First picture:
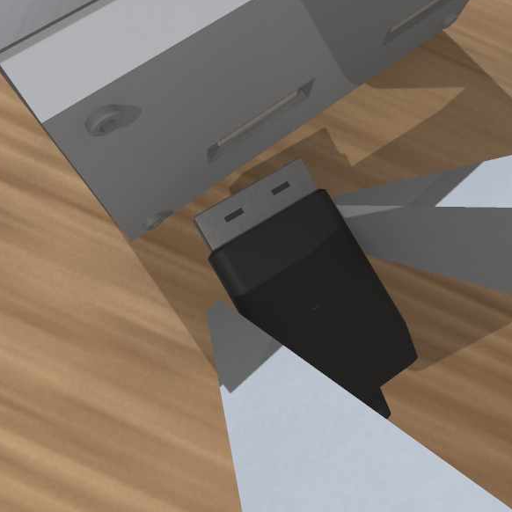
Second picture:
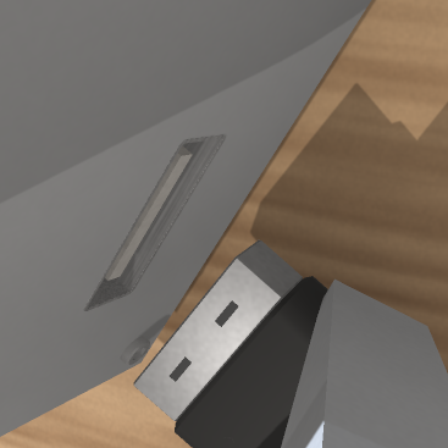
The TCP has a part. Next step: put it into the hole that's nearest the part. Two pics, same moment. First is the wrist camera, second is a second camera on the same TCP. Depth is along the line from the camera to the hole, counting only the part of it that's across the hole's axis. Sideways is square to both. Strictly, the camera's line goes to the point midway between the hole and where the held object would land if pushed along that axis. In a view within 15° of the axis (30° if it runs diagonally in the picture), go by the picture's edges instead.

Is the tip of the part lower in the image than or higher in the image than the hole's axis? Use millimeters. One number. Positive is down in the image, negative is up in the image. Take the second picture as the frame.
4
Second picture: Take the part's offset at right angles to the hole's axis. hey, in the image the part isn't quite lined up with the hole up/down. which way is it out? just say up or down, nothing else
down
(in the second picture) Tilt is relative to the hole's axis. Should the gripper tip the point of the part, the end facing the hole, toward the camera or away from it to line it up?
Away from it
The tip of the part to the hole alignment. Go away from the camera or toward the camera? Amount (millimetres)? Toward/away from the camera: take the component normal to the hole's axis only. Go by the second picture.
toward, 9 mm
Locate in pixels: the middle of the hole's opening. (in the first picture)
[261, 121]
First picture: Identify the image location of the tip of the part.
[245, 188]
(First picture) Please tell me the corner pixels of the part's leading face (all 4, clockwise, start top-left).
[193, 216], [299, 156], [292, 164], [192, 221]
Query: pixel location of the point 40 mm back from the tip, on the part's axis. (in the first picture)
[361, 383]
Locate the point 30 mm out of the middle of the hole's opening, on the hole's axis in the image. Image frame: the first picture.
[368, 255]
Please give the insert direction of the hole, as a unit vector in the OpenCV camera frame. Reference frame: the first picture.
[-0.61, -0.77, 0.17]
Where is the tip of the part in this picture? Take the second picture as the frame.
[195, 311]
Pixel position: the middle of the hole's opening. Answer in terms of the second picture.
[154, 223]
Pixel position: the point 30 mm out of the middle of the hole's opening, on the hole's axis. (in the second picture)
[366, 409]
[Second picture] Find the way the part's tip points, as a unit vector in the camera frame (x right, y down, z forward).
[-0.75, -0.66, -0.02]
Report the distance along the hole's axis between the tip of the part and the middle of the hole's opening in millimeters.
7 mm
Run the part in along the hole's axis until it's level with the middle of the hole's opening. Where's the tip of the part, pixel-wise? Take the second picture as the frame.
[150, 271]
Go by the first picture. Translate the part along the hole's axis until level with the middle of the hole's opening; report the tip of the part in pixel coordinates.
[222, 157]
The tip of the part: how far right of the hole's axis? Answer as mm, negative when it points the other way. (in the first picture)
-10
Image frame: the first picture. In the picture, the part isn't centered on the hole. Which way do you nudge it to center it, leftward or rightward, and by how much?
Rightward, 10 mm
